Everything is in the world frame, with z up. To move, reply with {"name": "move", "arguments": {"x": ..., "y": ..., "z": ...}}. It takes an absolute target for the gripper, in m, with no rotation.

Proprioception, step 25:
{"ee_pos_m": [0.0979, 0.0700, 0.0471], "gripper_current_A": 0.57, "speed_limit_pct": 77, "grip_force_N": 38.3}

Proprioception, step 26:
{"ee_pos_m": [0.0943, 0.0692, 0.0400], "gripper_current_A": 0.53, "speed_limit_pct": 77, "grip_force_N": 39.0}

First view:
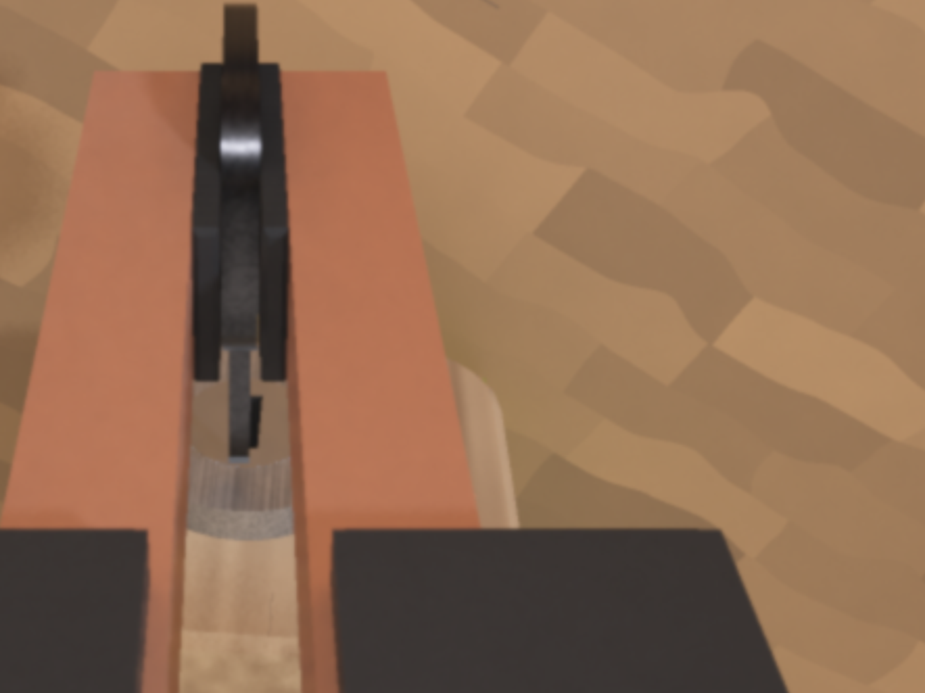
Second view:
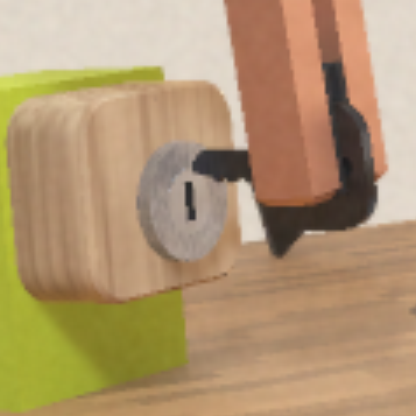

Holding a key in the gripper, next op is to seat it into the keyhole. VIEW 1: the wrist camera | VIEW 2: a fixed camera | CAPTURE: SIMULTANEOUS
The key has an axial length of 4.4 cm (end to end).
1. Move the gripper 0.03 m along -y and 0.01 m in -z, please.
{"name": "move", "arguments": {"x": 0.0943, "y": 0.0392, "z": 0.0300}}
